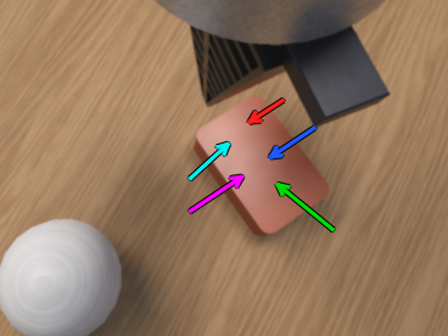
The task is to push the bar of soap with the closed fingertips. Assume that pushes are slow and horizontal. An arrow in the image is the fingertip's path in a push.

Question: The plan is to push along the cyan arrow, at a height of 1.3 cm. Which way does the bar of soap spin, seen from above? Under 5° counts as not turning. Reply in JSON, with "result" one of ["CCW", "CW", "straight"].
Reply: {"result": "CW"}
